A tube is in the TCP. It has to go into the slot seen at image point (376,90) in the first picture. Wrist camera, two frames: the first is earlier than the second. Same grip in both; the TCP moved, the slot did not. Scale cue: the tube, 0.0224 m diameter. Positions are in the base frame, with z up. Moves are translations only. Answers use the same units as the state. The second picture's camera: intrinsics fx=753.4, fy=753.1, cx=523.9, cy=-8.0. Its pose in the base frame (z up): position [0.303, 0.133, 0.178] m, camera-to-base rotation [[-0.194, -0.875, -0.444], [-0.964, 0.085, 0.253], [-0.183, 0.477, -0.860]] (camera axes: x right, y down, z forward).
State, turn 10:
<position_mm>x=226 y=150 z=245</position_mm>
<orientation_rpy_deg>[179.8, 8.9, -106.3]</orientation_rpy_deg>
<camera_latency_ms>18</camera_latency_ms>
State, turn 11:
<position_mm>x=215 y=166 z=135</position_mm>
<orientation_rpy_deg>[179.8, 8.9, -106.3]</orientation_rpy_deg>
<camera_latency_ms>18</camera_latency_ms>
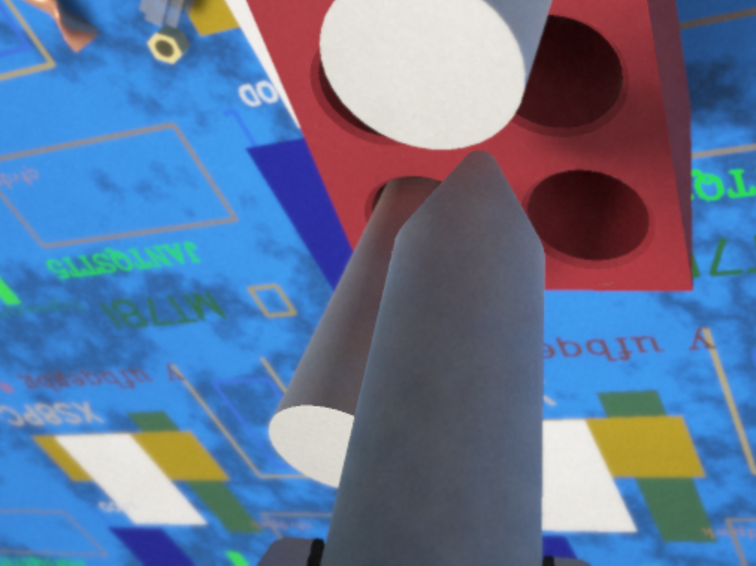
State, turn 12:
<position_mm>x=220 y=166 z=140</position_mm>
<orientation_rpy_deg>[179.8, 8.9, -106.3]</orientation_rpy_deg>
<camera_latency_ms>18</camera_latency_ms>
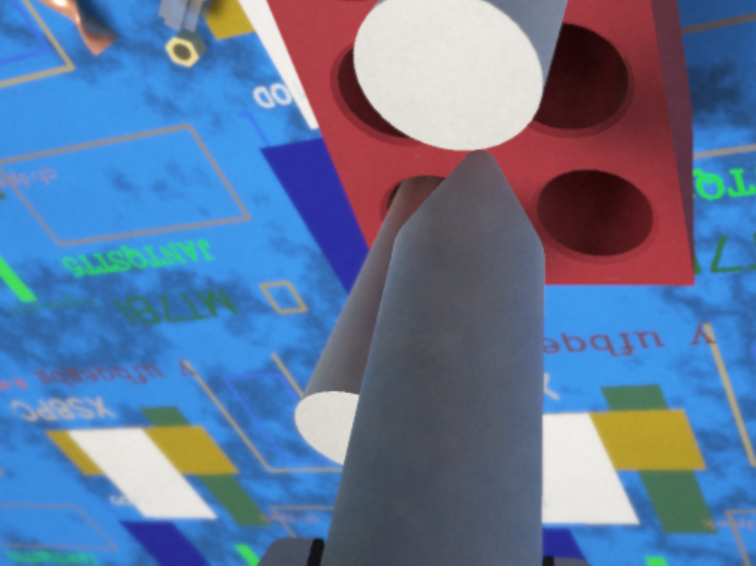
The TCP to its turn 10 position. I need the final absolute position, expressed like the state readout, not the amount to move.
x=226 y=150 z=245
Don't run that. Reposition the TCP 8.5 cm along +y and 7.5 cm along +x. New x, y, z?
x=295 y=251 z=140
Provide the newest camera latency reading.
18 ms
